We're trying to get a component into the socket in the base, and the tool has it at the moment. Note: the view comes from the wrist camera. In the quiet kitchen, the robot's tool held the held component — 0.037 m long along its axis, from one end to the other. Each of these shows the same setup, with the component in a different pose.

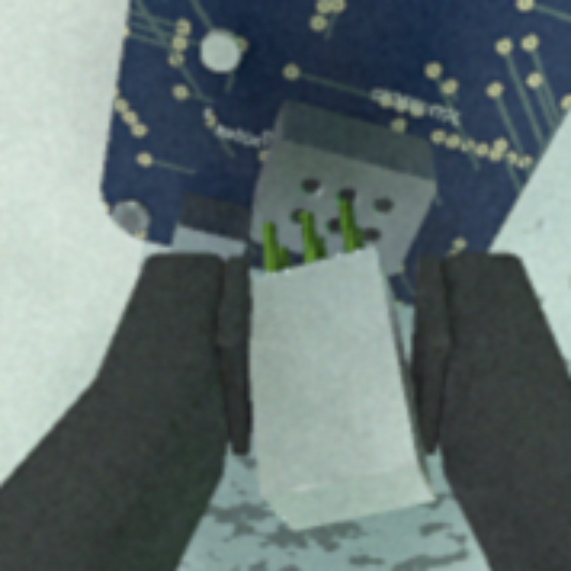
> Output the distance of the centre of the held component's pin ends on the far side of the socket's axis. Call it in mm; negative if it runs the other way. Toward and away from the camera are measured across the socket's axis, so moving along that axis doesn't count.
-1.1
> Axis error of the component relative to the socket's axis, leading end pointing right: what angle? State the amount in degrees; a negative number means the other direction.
-7.2
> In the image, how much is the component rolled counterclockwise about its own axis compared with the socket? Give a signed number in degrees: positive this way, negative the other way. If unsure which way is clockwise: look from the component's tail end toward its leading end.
33.8
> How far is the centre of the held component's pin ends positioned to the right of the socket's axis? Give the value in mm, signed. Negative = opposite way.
-3.8
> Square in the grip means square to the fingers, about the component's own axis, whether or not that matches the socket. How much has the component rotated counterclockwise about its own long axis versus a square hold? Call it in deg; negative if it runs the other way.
15.0
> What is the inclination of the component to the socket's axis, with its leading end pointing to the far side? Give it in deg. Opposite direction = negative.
-13.4
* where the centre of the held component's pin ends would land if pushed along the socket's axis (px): (313, 205)
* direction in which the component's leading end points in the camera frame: [-0.12, -0.82, 0.55]

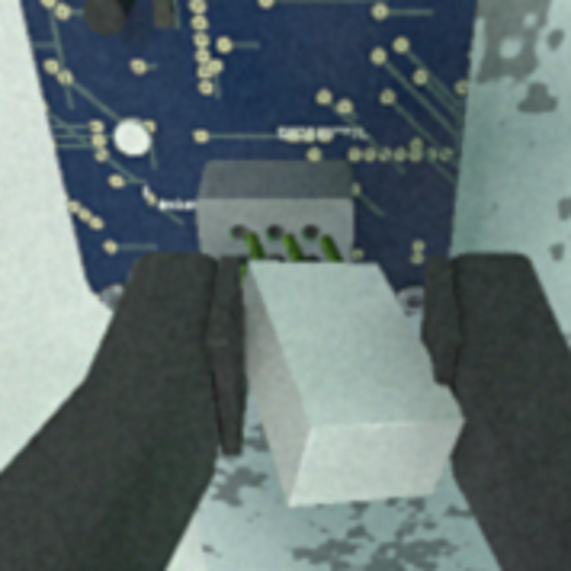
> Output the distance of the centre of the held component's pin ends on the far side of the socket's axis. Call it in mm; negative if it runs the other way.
-4.9
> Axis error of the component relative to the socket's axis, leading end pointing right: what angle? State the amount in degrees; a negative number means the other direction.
-16.7
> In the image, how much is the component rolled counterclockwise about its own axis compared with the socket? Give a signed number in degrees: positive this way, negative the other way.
-13.2
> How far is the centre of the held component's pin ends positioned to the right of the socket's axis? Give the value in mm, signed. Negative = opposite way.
1.3
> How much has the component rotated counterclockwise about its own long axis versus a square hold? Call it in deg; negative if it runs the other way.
-13.3
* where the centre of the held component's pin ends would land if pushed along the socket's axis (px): (288, 220)
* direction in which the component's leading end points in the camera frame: [-0.29, -0.62, 0.73]

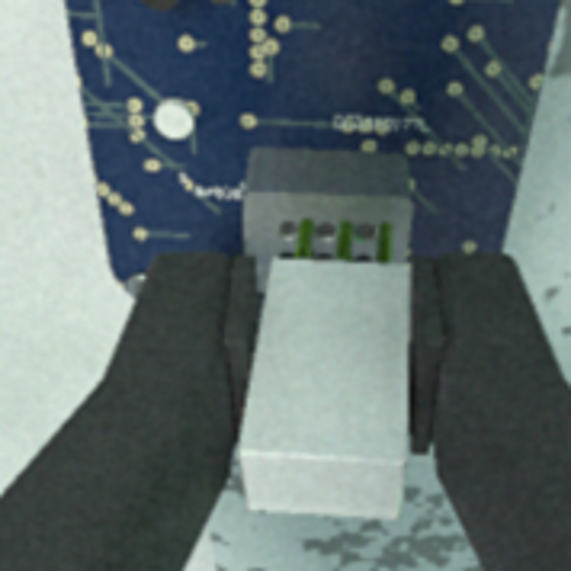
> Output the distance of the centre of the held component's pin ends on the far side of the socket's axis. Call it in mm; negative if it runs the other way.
-1.8
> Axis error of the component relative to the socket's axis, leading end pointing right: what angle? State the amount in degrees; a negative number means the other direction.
4.3
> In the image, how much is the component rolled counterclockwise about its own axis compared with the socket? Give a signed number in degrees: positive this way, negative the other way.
2.8
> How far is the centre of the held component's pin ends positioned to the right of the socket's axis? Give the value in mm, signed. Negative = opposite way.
2.6
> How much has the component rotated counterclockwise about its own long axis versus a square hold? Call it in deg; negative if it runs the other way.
0.2
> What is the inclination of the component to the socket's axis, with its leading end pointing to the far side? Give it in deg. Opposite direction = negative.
-5.2
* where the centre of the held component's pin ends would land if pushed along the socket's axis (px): (345, 236)
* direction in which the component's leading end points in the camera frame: [0.07, -0.74, 0.67]

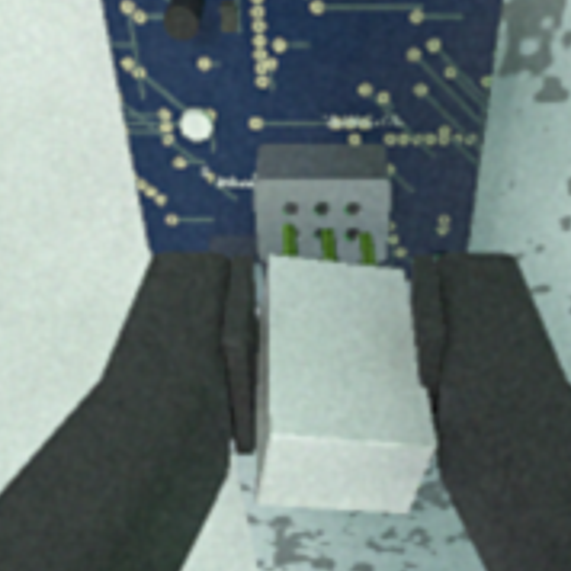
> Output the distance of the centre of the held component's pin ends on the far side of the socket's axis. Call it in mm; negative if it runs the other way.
-13.5
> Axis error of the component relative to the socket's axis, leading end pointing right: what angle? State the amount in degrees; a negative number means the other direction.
-3.5
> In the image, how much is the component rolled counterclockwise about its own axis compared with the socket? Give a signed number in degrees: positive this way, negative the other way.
-10.7
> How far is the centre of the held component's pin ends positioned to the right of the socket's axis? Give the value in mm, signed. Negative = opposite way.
0.3
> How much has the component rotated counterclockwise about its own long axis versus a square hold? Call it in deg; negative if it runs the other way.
-10.7
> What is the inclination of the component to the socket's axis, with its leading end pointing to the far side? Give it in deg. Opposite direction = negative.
0.0
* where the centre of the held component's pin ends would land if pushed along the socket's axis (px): (325, 150)
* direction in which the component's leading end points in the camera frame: [-0.06, -0.68, 0.73]

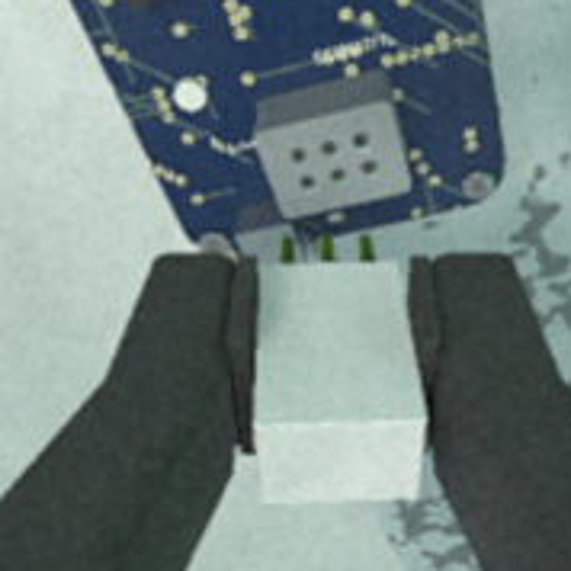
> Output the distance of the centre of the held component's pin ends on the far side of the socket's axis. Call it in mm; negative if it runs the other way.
-1.8
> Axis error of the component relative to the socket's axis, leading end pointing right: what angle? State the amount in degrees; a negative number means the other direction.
-2.4
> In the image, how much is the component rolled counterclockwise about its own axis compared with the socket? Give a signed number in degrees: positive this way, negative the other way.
-15.4
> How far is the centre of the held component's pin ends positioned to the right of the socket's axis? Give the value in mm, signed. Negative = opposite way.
-1.0
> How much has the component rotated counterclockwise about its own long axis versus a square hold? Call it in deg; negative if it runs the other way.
0.1
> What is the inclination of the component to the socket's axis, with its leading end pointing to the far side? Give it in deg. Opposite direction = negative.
5.2
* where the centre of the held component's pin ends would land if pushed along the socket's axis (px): (327, 153)
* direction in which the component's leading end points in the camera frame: [-0.04, -0.61, 0.79]

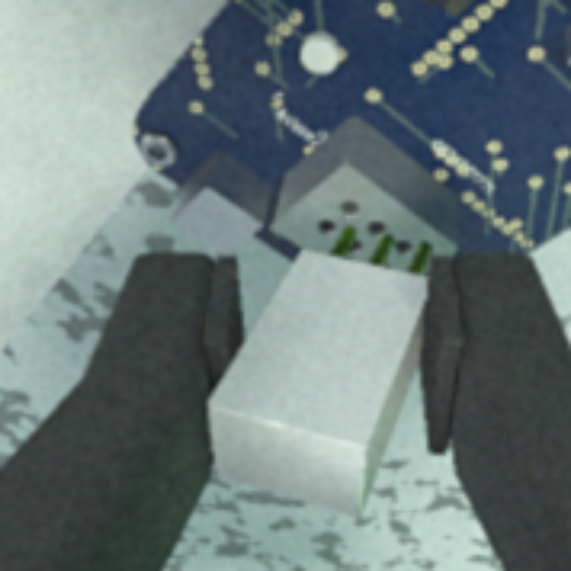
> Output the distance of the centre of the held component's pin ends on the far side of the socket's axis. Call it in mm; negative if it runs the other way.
-4.9
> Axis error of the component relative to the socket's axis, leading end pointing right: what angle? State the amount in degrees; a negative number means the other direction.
12.3
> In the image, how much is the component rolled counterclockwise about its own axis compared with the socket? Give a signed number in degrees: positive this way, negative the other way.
41.0
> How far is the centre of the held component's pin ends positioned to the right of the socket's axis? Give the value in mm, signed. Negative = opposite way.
3.2
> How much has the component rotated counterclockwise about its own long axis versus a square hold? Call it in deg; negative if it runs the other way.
-1.7
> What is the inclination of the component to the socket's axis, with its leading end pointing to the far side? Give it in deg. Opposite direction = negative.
8.9
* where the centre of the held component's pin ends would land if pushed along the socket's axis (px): (390, 215)
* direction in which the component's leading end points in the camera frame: [0.32, -0.62, 0.72]

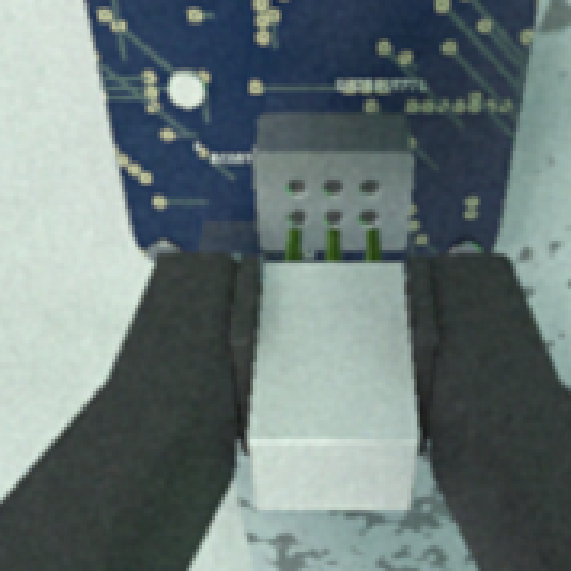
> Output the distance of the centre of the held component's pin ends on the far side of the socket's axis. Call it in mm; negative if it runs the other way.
0.0
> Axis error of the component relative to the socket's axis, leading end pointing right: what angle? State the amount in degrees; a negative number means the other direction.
0.0
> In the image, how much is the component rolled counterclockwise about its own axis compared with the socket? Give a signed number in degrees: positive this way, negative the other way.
0.0
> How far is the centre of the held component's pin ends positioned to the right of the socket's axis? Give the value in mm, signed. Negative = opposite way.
0.0
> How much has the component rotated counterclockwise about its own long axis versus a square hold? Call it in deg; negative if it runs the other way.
0.0
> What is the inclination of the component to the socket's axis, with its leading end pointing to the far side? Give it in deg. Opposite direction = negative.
0.0
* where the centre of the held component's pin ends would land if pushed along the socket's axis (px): (333, 203)
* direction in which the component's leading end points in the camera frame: [0.00, -0.68, 0.74]

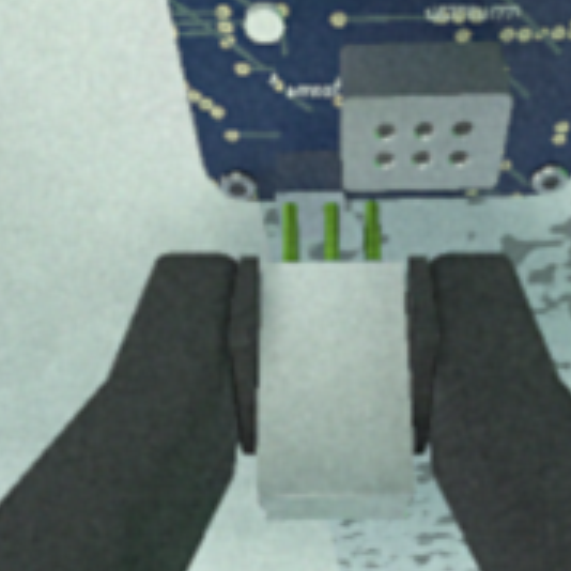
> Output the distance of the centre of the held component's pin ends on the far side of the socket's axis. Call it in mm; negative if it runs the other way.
0.5
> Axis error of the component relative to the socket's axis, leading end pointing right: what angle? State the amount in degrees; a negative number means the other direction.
0.3
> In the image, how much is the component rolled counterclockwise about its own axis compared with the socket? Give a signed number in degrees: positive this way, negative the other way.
-1.5
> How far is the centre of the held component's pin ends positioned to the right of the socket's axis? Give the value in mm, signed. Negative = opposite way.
-12.4
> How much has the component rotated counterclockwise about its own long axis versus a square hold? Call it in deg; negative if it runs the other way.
-0.1
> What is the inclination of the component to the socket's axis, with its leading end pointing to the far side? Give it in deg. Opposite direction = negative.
-9.2
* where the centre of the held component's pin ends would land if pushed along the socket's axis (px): (330, 153)
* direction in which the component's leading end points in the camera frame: [-0.01, -0.90, 0.44]
